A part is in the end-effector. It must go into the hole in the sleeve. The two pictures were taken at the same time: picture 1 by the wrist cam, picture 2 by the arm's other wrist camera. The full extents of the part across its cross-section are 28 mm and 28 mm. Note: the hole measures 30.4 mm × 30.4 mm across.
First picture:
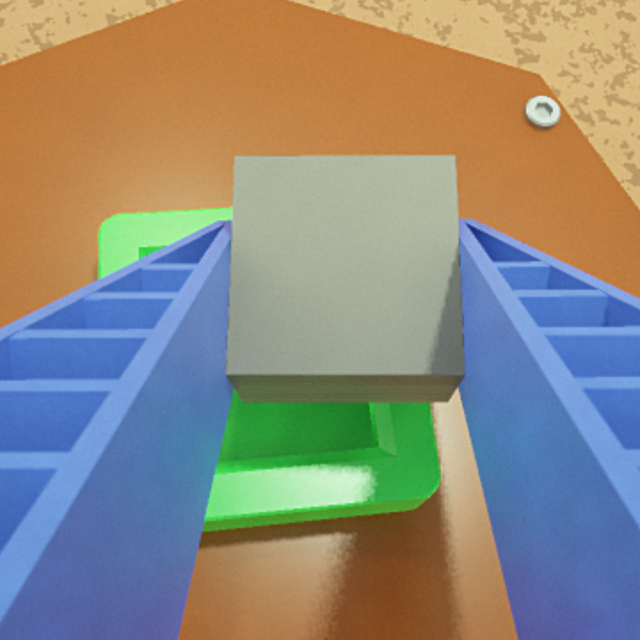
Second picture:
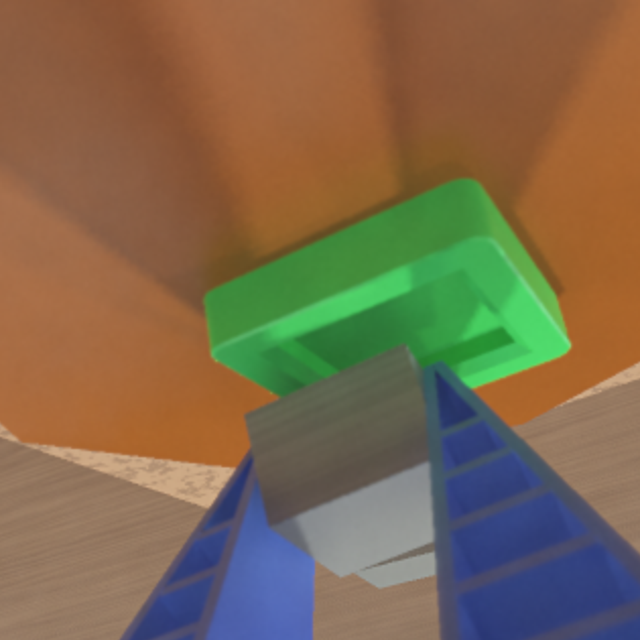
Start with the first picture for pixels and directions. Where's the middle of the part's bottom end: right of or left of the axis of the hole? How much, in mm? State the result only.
10.1 mm right

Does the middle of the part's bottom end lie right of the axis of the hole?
yes

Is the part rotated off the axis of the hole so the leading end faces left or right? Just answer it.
right

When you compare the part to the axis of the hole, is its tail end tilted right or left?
left

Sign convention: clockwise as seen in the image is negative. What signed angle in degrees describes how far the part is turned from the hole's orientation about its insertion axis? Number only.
-6

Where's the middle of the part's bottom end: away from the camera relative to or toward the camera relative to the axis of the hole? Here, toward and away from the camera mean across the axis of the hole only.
away

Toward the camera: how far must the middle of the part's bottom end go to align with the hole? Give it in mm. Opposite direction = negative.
+7.0

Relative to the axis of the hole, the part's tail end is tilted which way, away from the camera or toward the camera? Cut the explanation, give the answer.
toward

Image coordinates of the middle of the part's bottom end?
(345, 303)

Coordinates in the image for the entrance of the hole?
(263, 348)

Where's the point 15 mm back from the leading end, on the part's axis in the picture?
(345, 273)

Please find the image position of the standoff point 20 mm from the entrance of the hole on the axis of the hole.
(268, 298)

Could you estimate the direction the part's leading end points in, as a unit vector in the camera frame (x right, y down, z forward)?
[0.01, 0.33, 0.94]

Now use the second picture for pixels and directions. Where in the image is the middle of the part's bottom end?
(355, 415)

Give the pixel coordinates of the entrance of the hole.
(402, 353)

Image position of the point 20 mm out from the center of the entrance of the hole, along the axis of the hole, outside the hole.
(427, 467)

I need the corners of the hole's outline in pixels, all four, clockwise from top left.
(274, 353), (455, 279), (519, 352), (361, 410)

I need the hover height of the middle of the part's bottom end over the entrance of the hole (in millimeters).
5.9

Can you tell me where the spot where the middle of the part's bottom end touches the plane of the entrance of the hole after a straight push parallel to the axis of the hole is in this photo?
(349, 384)

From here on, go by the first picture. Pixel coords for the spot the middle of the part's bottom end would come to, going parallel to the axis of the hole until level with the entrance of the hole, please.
(340, 318)

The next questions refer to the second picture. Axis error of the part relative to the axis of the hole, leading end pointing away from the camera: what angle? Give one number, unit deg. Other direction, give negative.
+7

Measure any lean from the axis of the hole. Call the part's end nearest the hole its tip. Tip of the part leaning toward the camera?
No
